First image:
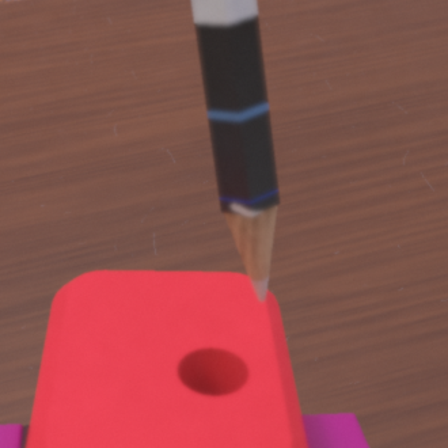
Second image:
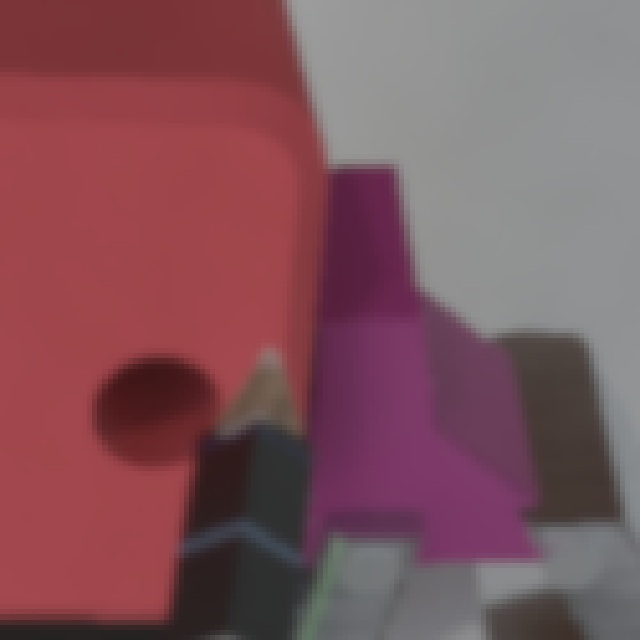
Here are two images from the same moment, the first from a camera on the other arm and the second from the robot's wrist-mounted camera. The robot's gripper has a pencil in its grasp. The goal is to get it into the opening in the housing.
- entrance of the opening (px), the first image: (213, 371)
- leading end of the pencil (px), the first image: (261, 299)
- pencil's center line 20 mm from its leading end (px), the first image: (244, 162)
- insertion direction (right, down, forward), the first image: [-0.05, 0.95, 0.30]
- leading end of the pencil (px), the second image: (270, 353)
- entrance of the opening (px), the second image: (157, 412)
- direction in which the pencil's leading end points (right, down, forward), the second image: [0.08, -0.48, 0.87]
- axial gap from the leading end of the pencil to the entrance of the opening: 5.1 mm
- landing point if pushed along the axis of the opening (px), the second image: (262, 315)
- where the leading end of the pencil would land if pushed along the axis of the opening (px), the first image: (259, 332)
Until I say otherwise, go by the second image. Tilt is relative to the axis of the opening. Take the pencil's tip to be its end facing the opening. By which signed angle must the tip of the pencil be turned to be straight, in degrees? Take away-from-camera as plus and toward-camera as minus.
-2°
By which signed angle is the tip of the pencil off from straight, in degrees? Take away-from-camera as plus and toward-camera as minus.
+2°
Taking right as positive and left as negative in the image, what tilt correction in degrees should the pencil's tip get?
-10°
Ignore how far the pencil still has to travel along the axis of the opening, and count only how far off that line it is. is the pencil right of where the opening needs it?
yes
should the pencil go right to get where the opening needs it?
no
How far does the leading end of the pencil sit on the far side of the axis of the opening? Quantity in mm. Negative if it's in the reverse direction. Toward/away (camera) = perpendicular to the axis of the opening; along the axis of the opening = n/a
-5.9
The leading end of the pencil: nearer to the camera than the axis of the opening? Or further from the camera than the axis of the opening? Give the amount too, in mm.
5.9 mm nearer
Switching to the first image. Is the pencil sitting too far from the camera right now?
Yes
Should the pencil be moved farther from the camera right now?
No
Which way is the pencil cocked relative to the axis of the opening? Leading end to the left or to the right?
right
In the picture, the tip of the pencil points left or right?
right
